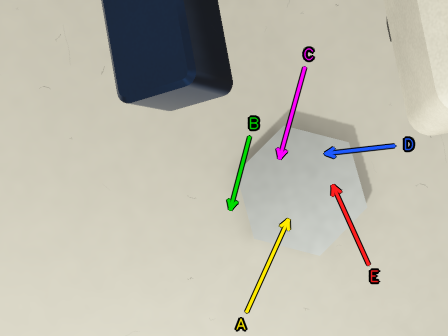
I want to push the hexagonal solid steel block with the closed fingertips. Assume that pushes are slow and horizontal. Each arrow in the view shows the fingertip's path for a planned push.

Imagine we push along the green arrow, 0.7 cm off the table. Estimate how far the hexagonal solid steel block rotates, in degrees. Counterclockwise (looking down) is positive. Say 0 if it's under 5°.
23
